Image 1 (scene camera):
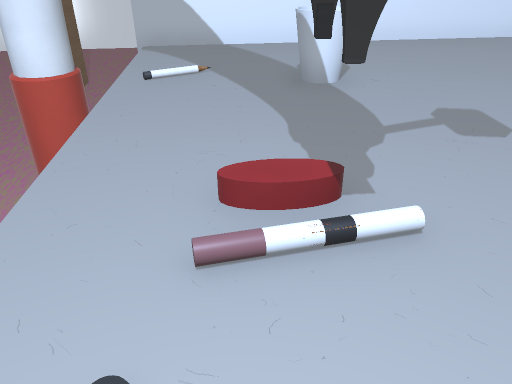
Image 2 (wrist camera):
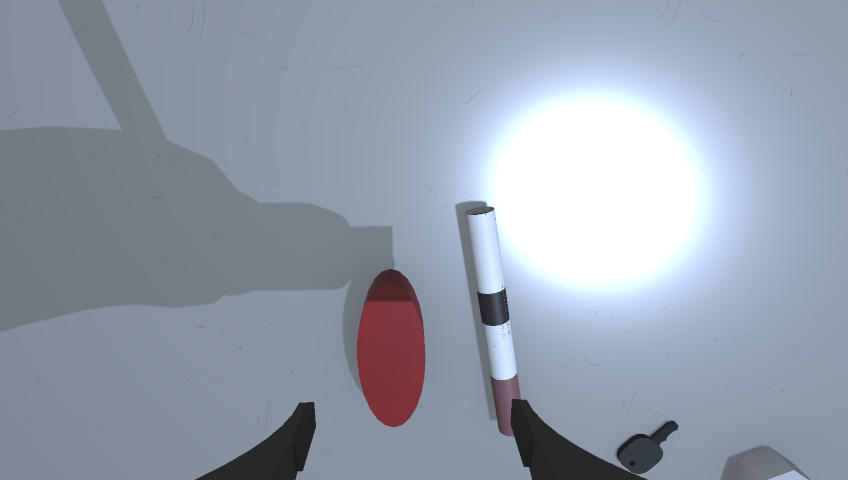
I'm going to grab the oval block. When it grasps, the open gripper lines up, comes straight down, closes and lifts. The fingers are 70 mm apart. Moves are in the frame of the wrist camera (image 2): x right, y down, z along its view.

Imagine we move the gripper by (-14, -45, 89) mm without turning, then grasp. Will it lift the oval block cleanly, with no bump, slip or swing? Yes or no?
No

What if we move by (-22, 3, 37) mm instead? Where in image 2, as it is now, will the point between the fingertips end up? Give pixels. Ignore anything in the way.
(365, 386)

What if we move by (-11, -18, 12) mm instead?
(385, 354)

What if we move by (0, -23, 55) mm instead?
(416, 321)

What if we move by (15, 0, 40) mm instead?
(449, 378)

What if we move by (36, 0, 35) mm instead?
(498, 381)

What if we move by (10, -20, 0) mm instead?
(442, 357)

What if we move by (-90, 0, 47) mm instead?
(222, 373)

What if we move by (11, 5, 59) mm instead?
(438, 375)
